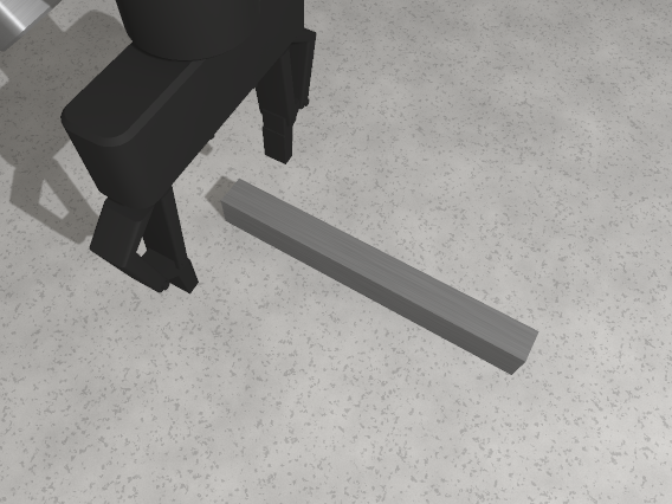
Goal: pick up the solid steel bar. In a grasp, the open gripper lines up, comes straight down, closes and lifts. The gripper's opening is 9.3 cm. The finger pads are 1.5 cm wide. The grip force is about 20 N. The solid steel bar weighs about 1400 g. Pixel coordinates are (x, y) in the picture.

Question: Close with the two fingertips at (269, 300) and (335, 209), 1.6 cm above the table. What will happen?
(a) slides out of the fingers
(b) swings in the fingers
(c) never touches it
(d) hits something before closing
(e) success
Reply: b
